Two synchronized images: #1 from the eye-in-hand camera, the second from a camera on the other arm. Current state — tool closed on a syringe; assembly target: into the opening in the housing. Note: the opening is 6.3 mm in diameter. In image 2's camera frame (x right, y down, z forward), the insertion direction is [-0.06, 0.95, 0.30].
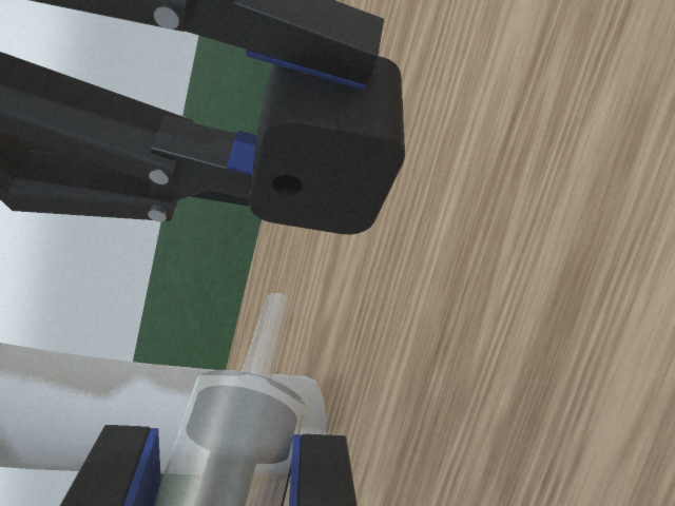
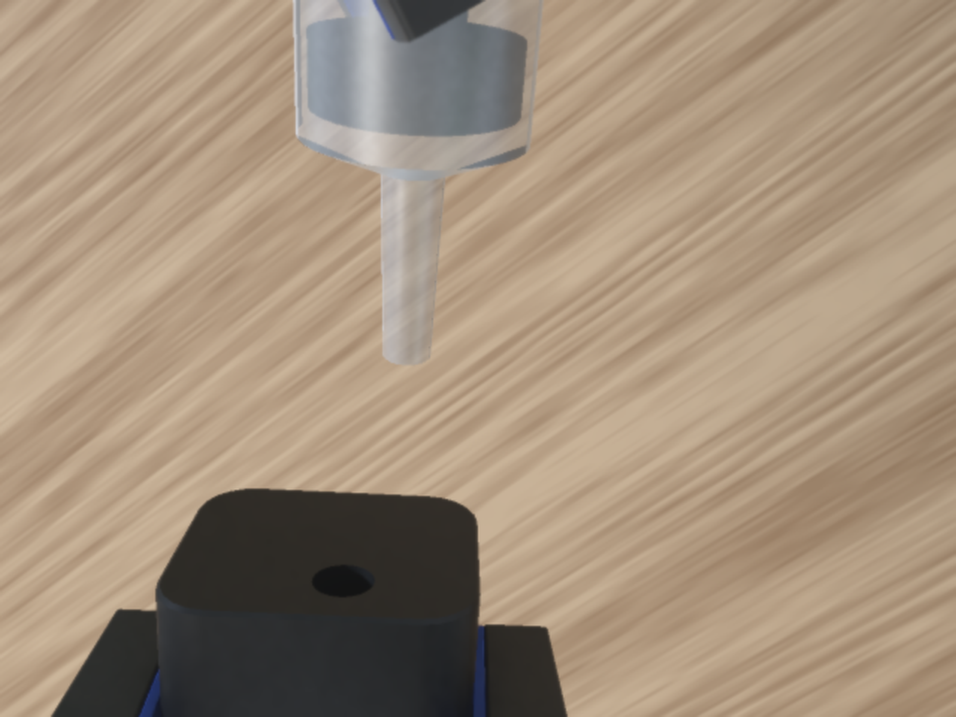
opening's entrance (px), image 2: (343, 580)
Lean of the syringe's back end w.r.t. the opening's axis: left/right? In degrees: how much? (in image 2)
left, 0.5°
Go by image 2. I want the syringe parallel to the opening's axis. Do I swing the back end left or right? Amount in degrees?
right, 0.5°
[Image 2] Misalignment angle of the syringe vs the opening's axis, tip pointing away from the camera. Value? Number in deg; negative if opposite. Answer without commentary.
9.8
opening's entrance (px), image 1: (287, 185)
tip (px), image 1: (278, 299)
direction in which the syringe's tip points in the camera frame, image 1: [0.19, -0.79, 0.58]
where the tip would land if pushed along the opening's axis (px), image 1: (286, 202)
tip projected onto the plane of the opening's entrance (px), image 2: (398, 578)
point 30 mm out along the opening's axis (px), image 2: (349, 288)
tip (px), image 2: (406, 354)
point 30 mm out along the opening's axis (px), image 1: (276, 314)
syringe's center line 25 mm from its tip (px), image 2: (416, 82)
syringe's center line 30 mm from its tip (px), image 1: (235, 449)
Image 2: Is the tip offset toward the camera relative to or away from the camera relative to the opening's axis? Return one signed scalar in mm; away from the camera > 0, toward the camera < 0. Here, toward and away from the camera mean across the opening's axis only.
0.5
